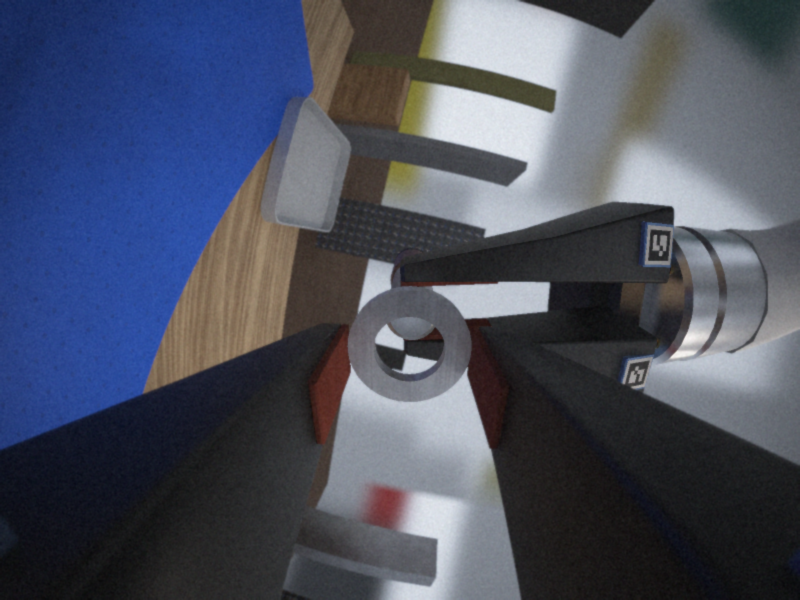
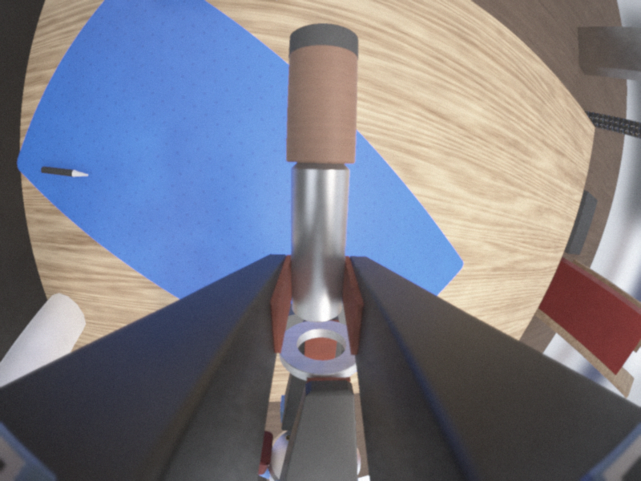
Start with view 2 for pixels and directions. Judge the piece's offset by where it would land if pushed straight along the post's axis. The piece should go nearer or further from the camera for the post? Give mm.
Nearer, 0.6 mm.
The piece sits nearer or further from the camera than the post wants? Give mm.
Further, 0.6 mm.
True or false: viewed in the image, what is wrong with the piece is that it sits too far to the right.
True
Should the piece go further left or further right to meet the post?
left
